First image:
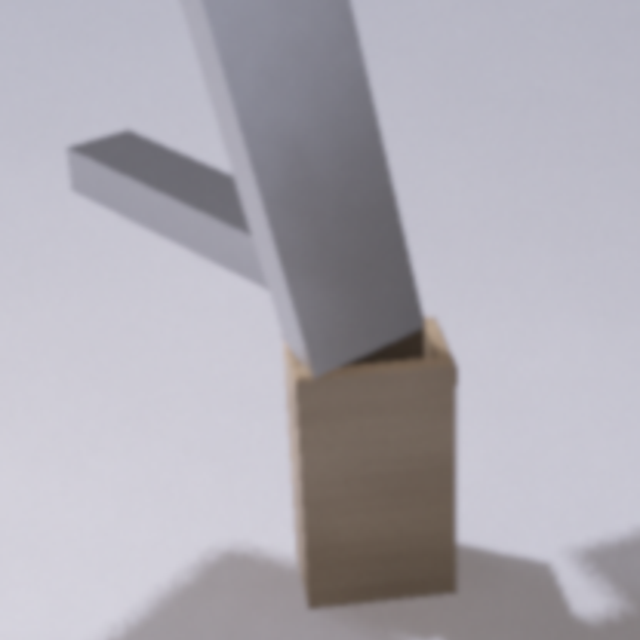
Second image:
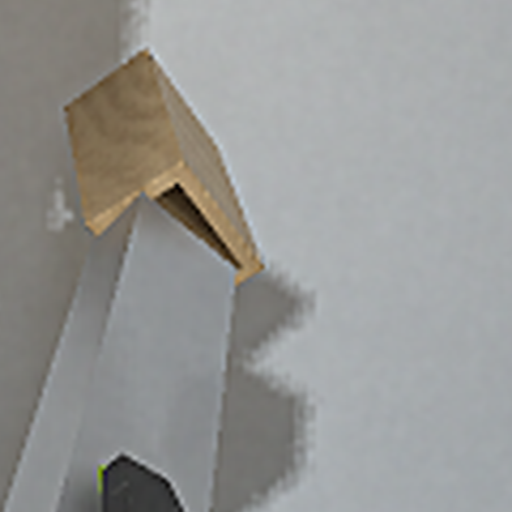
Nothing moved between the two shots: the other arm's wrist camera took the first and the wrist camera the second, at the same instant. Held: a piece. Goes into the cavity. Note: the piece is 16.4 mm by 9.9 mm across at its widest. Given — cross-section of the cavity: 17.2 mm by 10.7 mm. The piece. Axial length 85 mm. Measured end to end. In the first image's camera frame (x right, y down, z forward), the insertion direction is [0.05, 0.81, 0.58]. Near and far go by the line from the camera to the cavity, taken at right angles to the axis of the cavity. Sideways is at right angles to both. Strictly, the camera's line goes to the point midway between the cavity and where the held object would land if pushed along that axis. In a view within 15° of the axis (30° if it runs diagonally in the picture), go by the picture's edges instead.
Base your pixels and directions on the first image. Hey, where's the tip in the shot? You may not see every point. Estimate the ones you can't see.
(354, 334)

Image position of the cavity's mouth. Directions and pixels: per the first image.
(367, 346)

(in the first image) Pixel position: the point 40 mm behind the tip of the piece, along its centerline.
(280, 58)

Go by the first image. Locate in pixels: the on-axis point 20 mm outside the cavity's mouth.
(363, 203)

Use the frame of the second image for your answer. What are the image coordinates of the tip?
(163, 255)

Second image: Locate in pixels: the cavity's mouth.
(176, 248)

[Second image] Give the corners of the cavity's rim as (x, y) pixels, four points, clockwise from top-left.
(107, 228), (178, 182), (243, 268), (174, 308)

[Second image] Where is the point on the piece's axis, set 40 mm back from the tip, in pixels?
(125, 429)

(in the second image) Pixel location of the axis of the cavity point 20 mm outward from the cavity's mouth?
(201, 335)

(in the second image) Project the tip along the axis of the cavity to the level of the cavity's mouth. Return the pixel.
(160, 244)

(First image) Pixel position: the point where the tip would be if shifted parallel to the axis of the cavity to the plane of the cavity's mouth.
(355, 352)

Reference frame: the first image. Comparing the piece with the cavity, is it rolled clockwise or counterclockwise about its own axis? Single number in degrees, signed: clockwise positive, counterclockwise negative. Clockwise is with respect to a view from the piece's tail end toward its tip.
-15

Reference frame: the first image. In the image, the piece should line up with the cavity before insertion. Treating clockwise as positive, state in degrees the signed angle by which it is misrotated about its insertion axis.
-15°

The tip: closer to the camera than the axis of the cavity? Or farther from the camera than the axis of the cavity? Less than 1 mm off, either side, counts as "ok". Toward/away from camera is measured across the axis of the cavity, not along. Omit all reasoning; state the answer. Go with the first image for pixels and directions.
Closer

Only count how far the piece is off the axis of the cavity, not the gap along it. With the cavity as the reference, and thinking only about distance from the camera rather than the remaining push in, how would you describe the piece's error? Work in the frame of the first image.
Closer to the camera than the target

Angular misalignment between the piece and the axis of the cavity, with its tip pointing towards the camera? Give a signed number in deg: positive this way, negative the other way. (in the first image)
-10

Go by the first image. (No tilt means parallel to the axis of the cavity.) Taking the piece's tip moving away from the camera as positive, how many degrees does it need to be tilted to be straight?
-10°

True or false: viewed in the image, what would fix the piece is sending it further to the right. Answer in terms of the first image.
True

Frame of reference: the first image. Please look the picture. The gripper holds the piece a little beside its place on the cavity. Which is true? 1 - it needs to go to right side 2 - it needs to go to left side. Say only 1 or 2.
1

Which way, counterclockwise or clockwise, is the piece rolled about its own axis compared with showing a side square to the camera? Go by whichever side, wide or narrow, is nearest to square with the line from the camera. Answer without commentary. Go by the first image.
Counterclockwise

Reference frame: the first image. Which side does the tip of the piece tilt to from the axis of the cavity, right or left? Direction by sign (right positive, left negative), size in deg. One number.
+11
